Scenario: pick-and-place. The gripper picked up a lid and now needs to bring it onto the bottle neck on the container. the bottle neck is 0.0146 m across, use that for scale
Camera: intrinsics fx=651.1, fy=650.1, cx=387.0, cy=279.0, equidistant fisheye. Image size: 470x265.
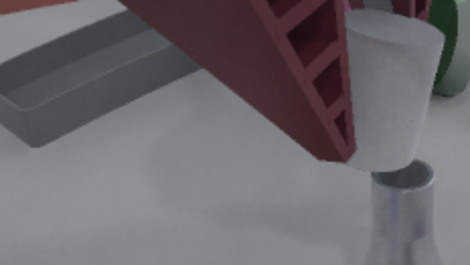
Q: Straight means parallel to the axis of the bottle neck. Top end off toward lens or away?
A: away

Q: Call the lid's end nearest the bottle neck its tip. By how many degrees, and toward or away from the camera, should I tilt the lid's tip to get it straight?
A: 3 degrees, away from the camera.

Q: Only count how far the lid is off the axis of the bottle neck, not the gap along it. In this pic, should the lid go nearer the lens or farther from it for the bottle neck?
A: Farther

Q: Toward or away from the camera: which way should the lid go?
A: Away from the camera

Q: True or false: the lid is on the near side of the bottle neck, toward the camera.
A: True

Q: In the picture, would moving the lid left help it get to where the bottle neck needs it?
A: No

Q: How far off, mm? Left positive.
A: 7.9 mm

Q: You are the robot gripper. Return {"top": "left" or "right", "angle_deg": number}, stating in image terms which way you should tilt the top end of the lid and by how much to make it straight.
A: {"top": "left", "angle_deg": 12}

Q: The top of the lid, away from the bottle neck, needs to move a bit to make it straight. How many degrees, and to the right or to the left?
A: 12° to the left

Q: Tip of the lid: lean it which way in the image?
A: Right
